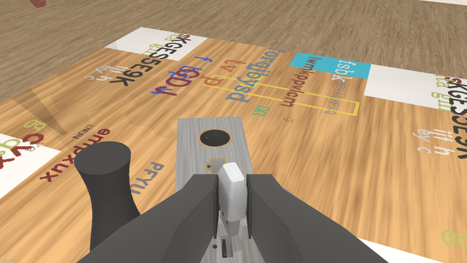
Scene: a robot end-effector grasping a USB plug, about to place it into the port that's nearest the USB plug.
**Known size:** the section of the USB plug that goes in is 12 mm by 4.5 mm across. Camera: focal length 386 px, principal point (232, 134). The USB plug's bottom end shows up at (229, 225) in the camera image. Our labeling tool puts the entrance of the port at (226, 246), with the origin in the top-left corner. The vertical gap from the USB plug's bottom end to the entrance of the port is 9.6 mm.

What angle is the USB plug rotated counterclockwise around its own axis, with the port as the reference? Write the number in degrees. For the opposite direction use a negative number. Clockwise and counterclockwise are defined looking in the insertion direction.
15
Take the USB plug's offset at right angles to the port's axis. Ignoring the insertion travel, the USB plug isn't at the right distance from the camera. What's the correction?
Bring it closer to the camera.
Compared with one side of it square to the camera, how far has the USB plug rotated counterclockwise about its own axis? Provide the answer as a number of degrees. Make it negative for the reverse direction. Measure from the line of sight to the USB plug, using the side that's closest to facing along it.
24
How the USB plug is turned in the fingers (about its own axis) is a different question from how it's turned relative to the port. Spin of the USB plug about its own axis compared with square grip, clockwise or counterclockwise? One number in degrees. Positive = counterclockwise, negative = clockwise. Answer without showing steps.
21
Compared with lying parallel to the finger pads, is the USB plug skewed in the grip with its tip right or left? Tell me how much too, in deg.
3° left
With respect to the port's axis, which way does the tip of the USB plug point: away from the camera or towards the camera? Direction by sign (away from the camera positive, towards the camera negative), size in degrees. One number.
3
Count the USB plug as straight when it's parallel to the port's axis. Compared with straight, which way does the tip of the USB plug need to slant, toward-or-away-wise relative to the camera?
Toward the camera
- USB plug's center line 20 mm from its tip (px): (231, 193)
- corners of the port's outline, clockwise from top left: (220, 235), (230, 235), (233, 257), (222, 257)
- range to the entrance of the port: 18.0 cm
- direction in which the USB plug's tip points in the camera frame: [-0.06, 0.80, 0.59]
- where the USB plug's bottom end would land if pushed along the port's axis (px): (228, 240)
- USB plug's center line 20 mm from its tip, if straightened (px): (229, 191)
